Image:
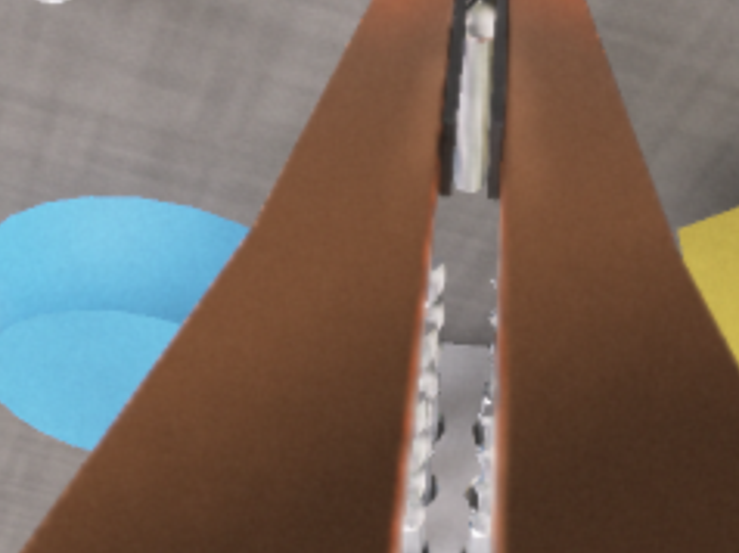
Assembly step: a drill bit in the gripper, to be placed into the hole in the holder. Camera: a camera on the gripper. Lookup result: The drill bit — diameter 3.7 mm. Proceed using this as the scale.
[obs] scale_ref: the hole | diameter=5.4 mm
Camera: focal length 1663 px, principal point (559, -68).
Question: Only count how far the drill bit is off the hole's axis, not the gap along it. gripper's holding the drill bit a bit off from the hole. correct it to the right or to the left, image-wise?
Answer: to the right
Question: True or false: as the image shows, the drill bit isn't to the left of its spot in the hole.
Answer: False
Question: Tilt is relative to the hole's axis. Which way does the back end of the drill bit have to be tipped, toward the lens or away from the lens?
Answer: Toward the lens
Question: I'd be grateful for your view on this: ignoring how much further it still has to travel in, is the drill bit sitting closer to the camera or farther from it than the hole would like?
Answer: farther
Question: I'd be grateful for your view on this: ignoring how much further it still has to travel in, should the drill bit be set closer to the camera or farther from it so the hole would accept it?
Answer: closer
